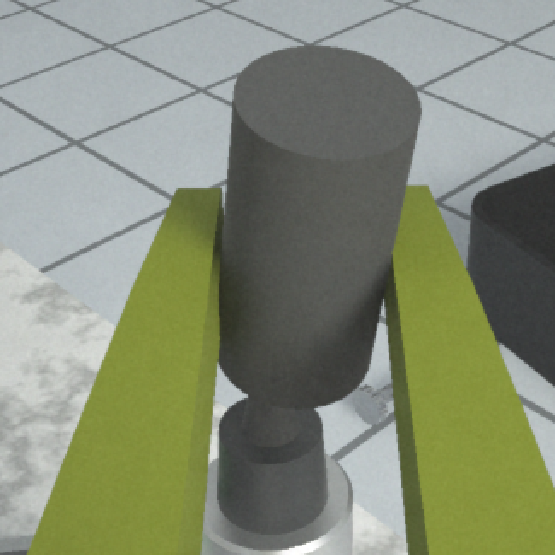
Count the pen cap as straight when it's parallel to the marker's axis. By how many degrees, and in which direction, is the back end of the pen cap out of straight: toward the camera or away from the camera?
10°, toward the camera
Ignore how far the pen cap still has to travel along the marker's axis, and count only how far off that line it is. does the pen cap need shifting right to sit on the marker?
no
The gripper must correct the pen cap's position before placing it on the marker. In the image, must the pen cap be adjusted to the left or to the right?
To the left
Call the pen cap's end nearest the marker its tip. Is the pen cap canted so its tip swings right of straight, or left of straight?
Left
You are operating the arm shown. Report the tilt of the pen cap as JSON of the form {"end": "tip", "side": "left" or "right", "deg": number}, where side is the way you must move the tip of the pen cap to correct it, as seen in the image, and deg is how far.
{"end": "tip", "side": "right", "deg": 6}
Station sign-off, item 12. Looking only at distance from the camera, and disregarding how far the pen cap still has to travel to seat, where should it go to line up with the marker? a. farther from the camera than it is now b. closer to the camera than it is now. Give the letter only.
a
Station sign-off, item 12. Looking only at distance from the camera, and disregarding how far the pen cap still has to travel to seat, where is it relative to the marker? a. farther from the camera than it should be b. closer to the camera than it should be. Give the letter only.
b
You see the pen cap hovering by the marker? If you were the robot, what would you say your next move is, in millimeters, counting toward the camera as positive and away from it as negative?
-8.9 mm
